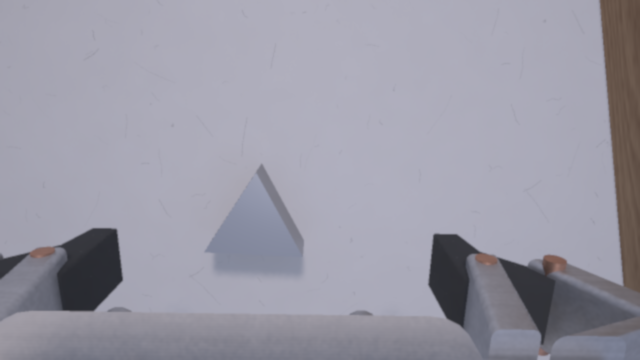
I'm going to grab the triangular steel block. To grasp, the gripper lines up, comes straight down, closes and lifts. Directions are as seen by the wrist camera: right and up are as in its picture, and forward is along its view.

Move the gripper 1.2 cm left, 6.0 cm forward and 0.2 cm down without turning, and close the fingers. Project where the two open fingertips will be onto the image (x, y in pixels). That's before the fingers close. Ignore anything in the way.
(161, 234) and (362, 237)

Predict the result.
It's held firmly, and lifts cleanly.

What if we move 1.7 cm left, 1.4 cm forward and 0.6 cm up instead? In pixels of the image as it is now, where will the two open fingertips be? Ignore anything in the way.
(88, 228) and (363, 232)

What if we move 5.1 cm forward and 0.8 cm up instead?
(184, 210) and (395, 214)
